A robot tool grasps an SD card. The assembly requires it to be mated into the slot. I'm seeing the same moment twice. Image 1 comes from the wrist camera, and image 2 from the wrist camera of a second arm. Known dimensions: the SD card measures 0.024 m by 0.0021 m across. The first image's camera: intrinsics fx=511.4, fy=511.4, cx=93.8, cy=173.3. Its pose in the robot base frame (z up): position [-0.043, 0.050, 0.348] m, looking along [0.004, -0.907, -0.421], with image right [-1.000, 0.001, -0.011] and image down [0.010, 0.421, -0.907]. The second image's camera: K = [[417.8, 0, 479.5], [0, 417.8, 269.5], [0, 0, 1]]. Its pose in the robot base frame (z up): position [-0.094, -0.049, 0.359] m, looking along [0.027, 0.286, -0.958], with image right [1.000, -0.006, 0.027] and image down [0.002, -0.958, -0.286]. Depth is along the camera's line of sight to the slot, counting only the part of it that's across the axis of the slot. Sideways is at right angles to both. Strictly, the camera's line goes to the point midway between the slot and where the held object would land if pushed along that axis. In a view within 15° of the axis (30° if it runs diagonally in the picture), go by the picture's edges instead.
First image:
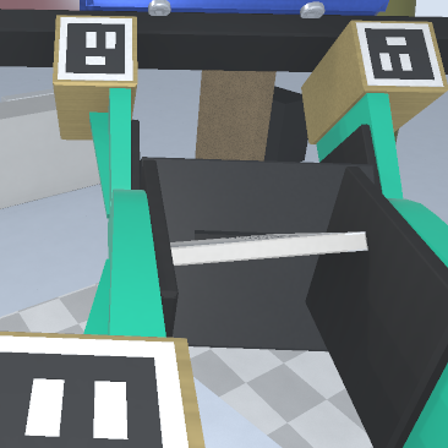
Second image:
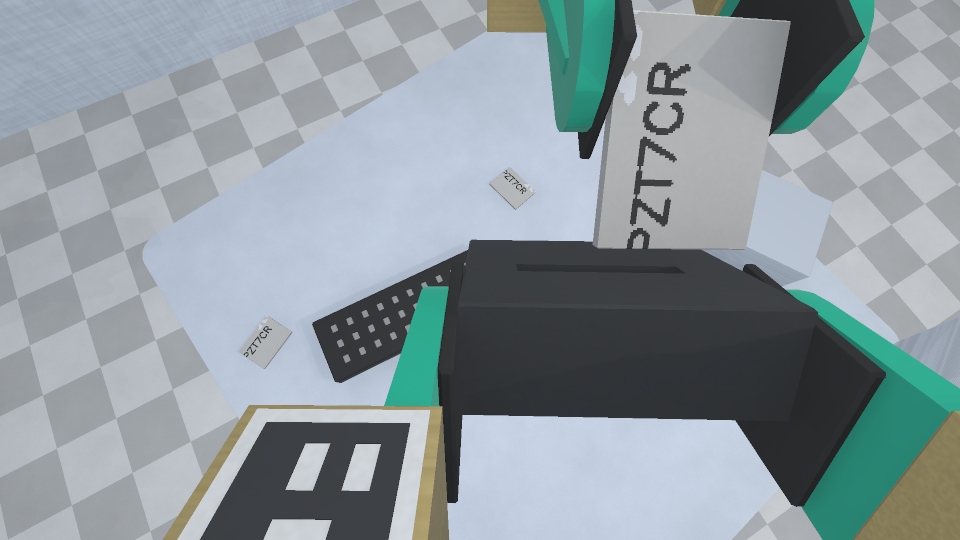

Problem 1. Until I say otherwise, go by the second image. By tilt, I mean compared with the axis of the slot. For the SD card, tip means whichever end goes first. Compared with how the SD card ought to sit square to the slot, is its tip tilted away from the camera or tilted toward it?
Toward it

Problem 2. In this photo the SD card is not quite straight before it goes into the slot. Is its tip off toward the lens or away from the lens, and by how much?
Toward the lens, 2.3°

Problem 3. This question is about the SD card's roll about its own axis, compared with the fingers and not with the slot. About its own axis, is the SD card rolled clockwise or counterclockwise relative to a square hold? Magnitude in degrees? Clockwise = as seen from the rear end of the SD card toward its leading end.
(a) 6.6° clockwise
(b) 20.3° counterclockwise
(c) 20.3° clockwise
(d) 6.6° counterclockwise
d

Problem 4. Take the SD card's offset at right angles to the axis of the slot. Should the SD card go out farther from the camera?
No

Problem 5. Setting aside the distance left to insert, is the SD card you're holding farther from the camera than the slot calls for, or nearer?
Farther

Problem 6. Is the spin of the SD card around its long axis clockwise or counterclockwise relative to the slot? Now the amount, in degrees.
Counterclockwise, 6.6°
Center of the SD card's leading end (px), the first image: (208, 245)
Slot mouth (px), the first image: (264, 242)
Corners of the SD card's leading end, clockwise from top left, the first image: (140, 244), (275, 233), (277, 245), (141, 256)
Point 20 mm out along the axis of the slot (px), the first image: (308, 238)
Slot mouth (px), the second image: (598, 268)
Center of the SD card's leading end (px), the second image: (669, 248)
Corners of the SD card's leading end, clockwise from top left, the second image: (592, 245), (736, 247), (745, 250), (597, 248)
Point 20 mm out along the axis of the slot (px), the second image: (611, 134)
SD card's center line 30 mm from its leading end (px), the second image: (702, 33)
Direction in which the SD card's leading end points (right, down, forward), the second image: [-0.03, 0.96, 0.27]
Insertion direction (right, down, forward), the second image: [-0.01, 0.95, 0.30]
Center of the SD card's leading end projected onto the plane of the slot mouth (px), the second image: (666, 267)
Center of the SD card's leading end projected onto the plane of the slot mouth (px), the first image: (204, 245)
